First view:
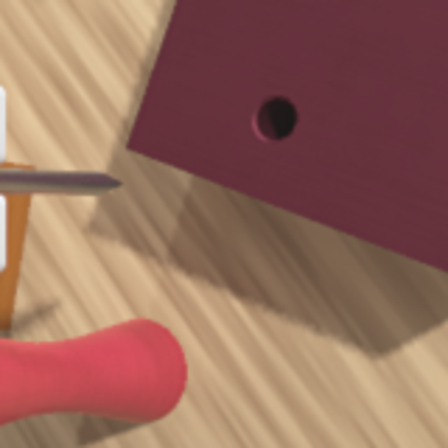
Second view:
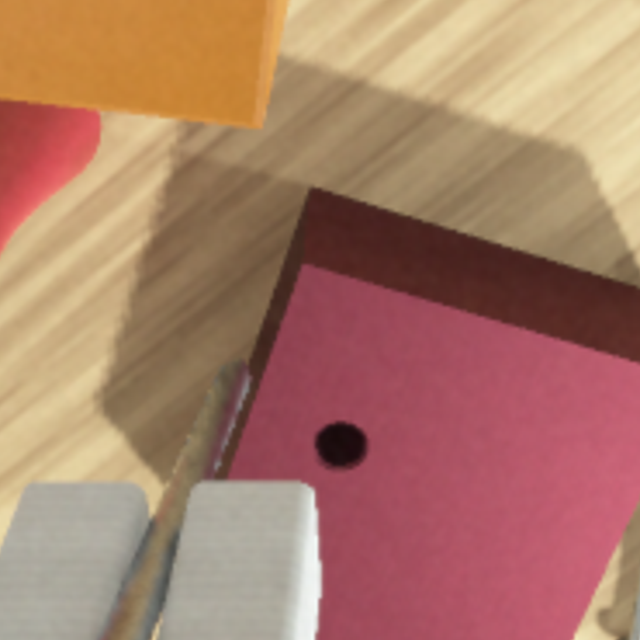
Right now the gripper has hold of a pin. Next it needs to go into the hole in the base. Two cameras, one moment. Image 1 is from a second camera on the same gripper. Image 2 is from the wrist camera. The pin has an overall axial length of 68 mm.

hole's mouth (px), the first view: (274, 119)
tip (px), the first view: (121, 183)
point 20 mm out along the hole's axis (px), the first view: (215, 101)
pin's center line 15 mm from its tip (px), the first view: (55, 182)
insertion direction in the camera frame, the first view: [0.57, 0.06, 0.82]
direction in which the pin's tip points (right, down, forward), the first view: [0.68, 0.00, 0.73]
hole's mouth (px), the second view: (340, 446)
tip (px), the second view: (241, 359)
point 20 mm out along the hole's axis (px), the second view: (338, 549)
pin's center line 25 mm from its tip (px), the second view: (199, 460)
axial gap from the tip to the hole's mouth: 1.15 cm
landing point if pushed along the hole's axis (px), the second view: (249, 311)
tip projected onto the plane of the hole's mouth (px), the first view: (157, 189)
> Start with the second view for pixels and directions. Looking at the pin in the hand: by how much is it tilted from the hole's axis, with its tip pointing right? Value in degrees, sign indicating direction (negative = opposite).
4
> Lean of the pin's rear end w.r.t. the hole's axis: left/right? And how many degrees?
4° left
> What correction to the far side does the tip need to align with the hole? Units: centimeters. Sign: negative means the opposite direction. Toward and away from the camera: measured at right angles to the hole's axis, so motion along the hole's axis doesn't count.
1.79
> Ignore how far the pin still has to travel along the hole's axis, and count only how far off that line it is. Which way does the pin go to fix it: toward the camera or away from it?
Away from the camera, 17.9 mm.
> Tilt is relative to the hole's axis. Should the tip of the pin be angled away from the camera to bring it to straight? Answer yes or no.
no
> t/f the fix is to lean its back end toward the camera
false
